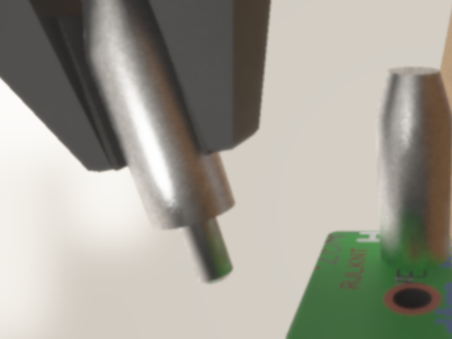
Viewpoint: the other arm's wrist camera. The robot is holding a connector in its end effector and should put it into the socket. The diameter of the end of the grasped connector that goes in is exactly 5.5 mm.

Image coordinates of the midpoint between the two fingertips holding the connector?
(180, 153)
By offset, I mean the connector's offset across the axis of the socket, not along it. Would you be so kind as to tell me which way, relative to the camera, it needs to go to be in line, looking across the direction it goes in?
Toward the camera
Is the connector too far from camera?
Yes
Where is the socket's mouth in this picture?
(412, 298)
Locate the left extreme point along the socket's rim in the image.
(392, 301)
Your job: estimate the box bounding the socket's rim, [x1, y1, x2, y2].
[392, 288, 431, 309]
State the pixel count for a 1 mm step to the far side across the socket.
3.9
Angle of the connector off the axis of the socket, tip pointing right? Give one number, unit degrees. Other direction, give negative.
9.2
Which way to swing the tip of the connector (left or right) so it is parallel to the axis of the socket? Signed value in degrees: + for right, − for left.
-9.2
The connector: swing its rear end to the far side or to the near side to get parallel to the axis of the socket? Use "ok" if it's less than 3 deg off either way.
near side
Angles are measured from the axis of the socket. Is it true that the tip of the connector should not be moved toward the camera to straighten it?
Yes
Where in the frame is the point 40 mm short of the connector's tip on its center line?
(122, 9)
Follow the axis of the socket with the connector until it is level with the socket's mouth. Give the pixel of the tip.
(217, 280)
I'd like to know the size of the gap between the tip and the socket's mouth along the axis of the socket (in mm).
0.5 mm
